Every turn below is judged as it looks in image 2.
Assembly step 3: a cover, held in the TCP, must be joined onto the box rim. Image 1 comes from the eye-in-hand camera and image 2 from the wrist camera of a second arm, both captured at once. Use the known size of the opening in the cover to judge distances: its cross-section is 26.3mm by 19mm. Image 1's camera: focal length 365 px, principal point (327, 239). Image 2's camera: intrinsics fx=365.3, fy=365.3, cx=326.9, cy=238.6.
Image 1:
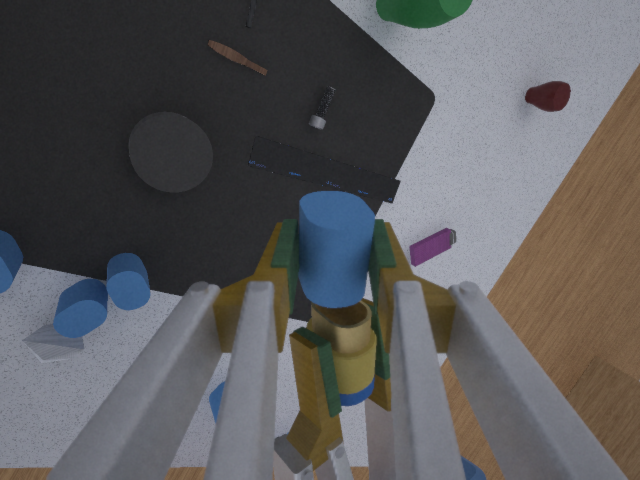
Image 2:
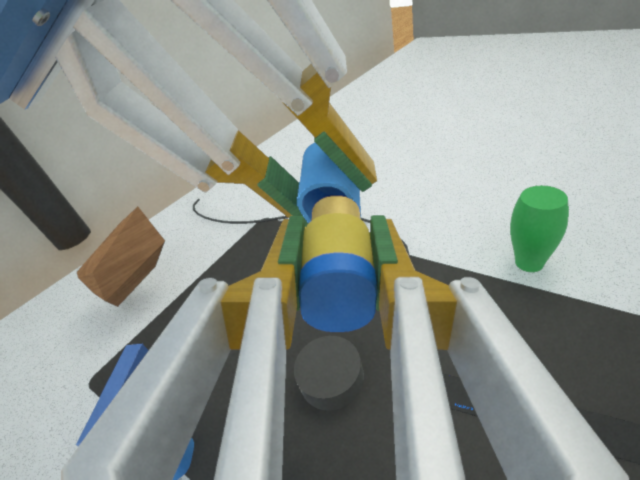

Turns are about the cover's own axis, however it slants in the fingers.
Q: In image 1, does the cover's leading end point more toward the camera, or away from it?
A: away
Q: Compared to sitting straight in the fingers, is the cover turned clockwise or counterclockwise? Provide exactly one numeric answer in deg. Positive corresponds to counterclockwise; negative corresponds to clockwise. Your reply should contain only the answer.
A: -16
